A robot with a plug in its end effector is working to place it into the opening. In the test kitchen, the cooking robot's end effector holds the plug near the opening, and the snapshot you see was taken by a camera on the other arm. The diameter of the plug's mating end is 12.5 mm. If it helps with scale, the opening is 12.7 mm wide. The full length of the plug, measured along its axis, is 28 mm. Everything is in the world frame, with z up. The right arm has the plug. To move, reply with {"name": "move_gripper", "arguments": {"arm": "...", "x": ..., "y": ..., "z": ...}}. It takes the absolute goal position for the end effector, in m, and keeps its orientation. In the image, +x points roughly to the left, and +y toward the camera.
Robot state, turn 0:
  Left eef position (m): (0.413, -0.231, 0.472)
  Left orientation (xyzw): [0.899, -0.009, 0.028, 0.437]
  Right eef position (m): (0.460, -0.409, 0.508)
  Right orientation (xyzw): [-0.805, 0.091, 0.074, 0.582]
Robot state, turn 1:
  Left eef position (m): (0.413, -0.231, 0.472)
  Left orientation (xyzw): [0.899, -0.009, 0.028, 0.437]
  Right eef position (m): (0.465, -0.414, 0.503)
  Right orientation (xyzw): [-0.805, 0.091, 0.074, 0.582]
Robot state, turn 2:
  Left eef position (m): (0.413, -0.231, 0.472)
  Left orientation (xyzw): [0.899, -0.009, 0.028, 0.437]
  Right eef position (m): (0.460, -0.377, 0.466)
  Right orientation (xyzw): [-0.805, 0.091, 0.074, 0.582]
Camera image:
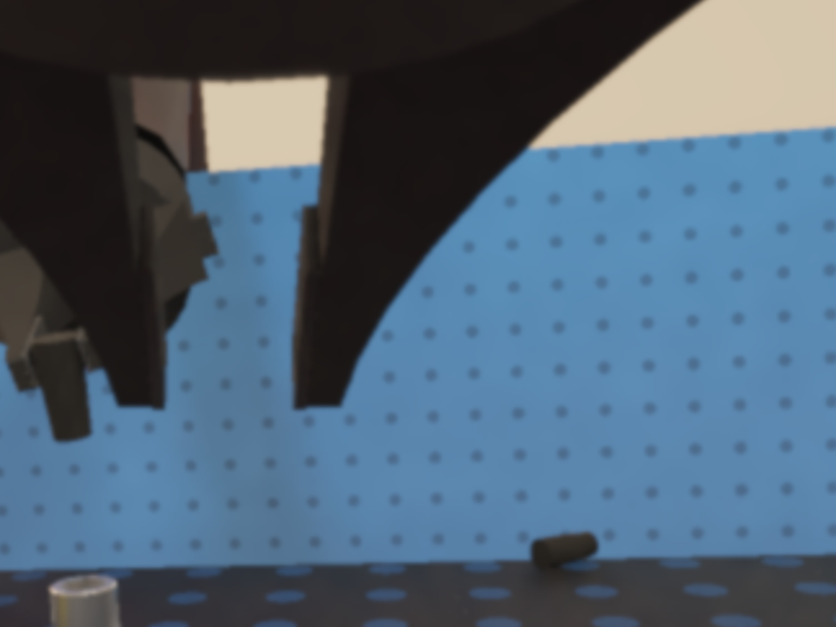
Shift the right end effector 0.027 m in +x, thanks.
{"name": "move_gripper", "arguments": {"arm": "right", "x": 0.487, "y": -0.377, "z": 0.466}}
